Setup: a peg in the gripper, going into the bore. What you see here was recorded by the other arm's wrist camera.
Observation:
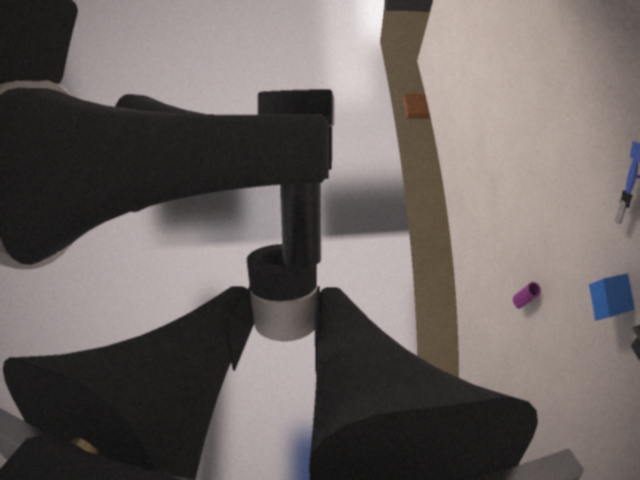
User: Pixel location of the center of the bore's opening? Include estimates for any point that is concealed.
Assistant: (281, 256)

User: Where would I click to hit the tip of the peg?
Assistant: (302, 259)

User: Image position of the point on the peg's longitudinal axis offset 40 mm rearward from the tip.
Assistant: (299, 97)

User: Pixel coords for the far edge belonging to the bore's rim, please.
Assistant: (281, 248)

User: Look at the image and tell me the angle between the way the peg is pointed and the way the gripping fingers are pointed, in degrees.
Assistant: 90°

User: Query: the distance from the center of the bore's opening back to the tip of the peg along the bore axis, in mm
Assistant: 3 mm

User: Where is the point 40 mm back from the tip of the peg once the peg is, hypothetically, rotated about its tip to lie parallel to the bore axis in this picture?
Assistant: (297, 97)

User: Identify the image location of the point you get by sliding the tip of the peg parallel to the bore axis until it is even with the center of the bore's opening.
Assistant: (302, 272)

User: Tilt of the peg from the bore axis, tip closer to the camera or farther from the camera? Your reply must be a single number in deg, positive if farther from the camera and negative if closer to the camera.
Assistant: -1

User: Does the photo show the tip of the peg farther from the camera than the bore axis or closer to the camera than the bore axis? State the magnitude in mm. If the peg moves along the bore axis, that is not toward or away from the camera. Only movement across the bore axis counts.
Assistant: Closer, 11 mm

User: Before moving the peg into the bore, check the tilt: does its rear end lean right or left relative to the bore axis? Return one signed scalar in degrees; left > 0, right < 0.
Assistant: -1
